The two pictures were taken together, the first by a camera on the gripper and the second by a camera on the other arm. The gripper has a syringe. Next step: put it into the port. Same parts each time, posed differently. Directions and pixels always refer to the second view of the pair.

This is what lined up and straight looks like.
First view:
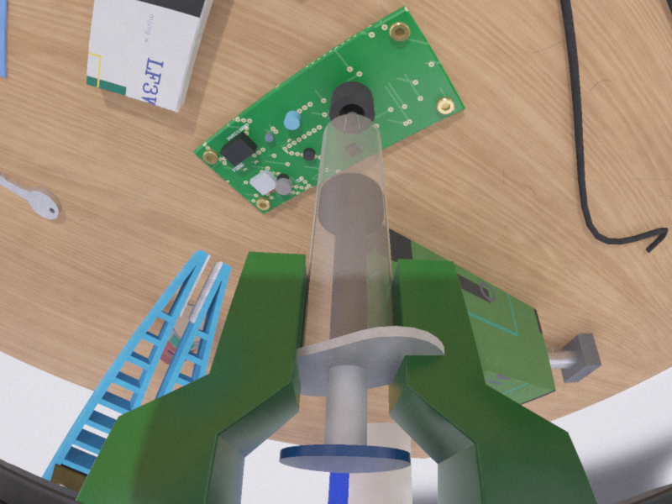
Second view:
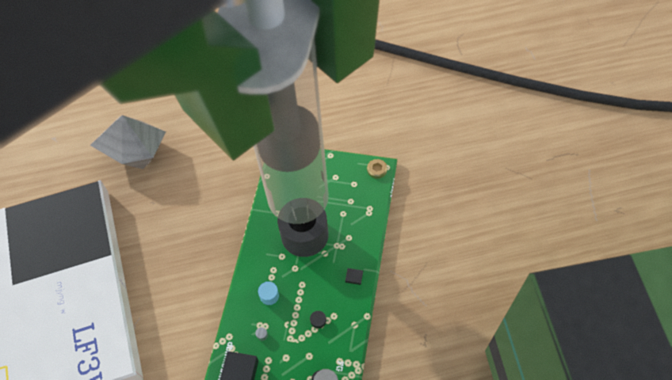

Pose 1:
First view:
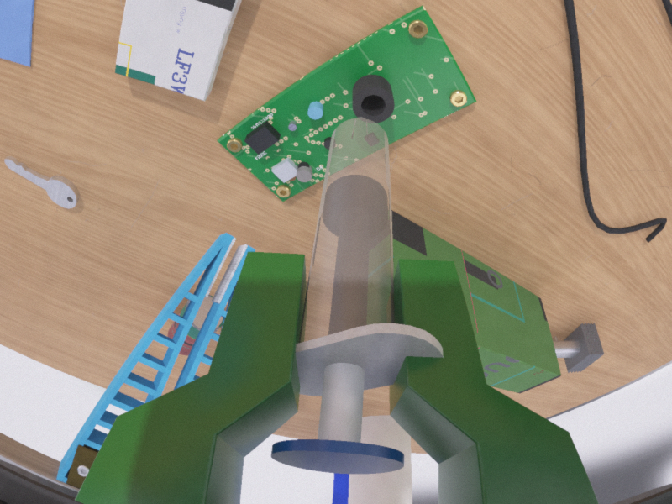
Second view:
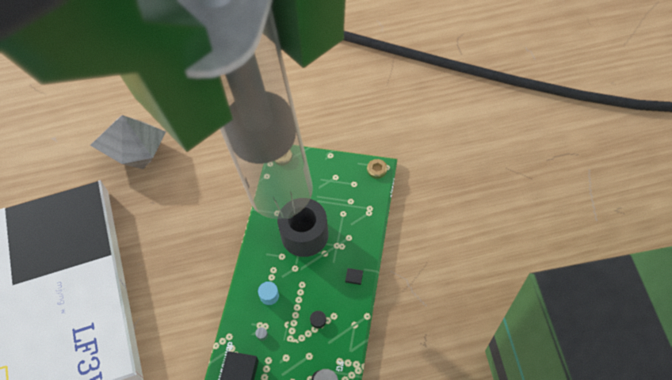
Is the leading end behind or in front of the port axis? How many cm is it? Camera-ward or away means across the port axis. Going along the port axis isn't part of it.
In front, 0.25 cm

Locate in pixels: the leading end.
x=287, y=212

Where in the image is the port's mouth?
x=302, y=219

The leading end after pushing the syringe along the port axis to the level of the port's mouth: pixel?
x=291, y=230

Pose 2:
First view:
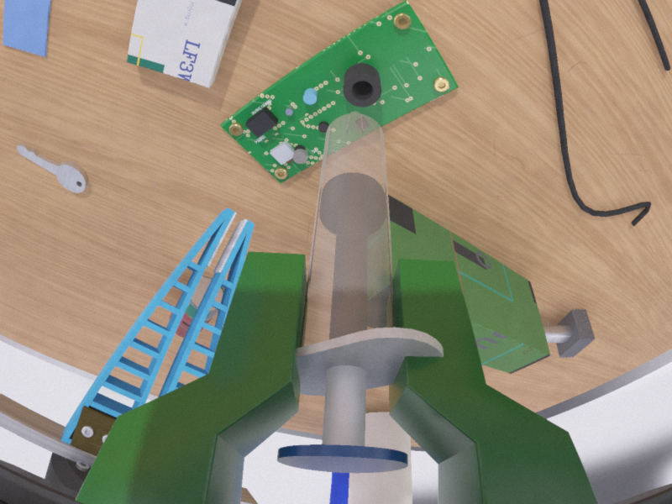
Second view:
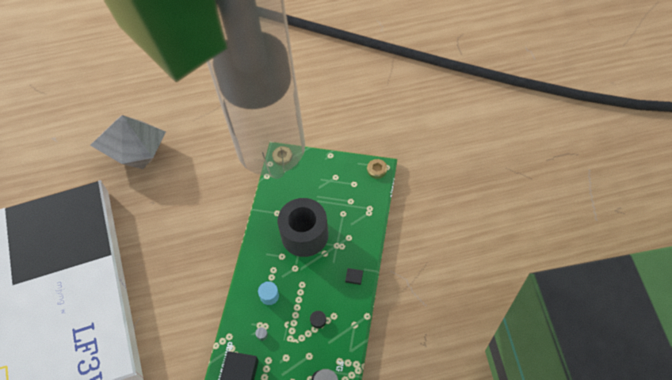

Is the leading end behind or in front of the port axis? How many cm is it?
Behind, 0.13 cm

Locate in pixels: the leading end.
x=277, y=172

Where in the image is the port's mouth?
x=302, y=219

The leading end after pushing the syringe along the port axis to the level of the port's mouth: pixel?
x=287, y=218

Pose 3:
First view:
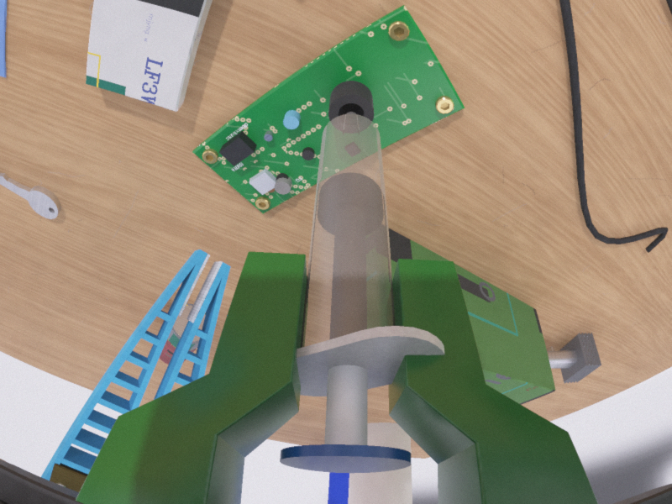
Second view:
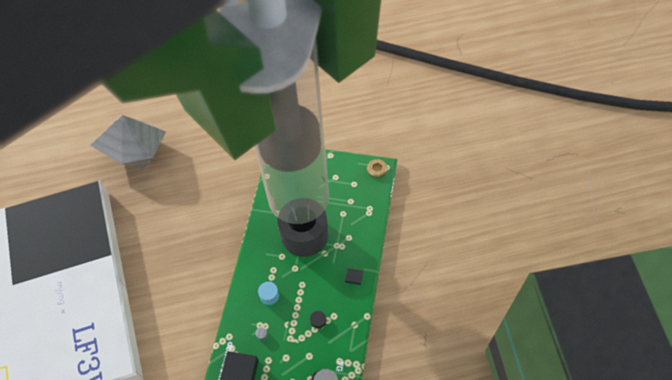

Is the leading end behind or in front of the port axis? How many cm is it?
In front, 0.01 cm

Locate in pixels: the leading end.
x=302, y=217

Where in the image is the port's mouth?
x=302, y=219

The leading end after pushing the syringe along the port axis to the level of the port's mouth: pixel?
x=302, y=219

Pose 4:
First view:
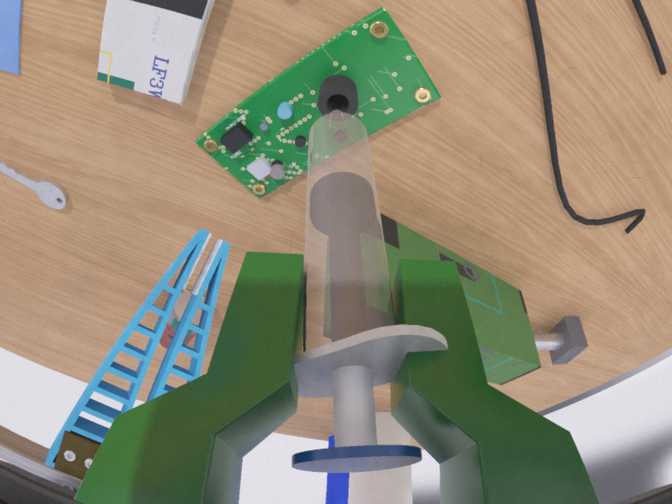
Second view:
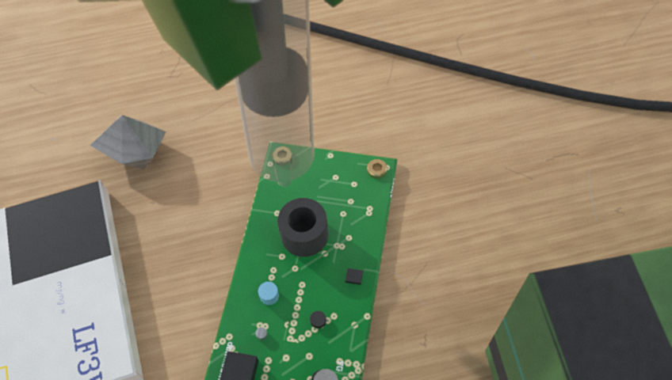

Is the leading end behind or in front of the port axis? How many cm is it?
Behind, 0.39 cm

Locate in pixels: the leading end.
x=284, y=180

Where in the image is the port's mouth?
x=302, y=219

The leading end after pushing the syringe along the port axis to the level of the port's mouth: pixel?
x=290, y=209

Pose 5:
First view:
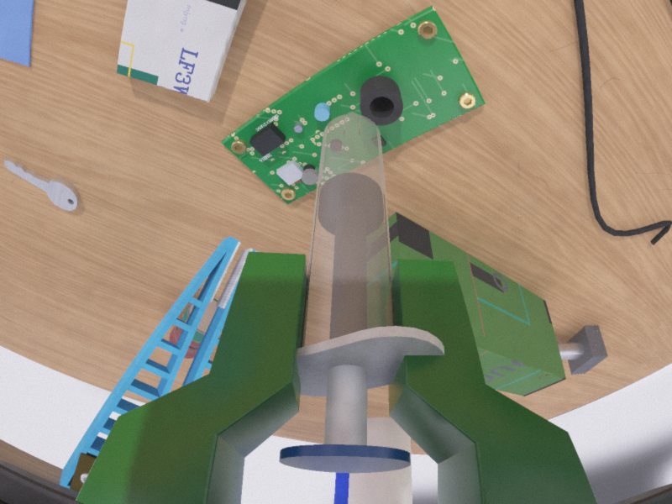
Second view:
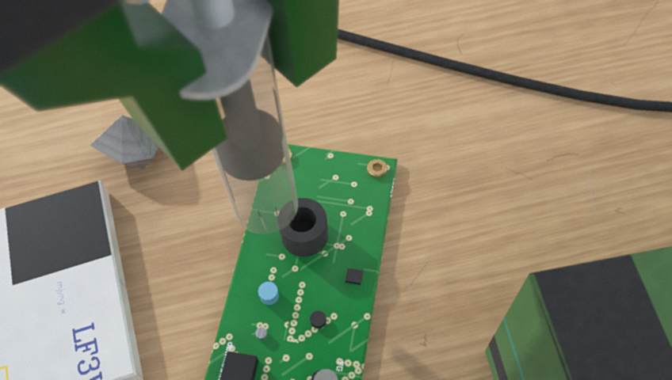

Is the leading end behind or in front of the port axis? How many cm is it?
In front, 0.43 cm

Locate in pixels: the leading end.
x=271, y=226

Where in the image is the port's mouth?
x=302, y=219

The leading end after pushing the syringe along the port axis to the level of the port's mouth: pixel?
x=275, y=239
